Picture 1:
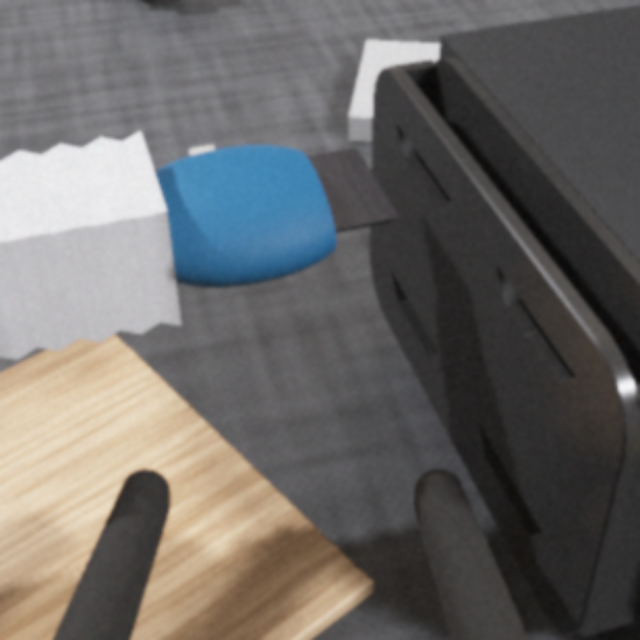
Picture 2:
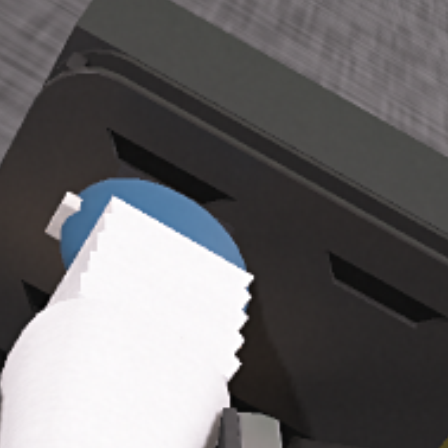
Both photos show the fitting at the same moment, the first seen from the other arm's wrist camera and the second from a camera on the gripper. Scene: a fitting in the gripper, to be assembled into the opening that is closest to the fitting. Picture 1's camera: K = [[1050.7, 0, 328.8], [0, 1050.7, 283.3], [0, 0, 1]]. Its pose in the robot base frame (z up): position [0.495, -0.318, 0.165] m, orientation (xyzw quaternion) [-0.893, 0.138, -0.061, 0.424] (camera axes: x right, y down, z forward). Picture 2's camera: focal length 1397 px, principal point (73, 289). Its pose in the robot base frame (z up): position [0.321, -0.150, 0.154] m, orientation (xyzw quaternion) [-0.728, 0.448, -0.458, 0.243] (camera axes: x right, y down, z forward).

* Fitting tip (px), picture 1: (376, 188)
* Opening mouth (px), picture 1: (421, 170)
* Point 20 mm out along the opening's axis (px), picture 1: (316, 190)
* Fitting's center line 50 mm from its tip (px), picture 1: (94, 240)
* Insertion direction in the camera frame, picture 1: [0.95, -0.19, 0.23]
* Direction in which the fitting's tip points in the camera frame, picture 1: [0.95, -0.19, 0.23]
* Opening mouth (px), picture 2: (165, 175)
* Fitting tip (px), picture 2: (173, 201)
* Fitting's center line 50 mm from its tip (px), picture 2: (134, 331)
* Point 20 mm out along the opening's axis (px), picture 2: (151, 217)
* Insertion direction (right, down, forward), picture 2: [0.18, -0.43, 0.89]
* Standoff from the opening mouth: 9.6 mm
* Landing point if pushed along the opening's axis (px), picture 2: (180, 182)
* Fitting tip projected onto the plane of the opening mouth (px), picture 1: (427, 178)

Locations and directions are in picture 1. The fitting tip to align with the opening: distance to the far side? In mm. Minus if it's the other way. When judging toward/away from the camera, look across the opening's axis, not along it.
+2.5

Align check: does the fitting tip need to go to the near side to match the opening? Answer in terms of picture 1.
No
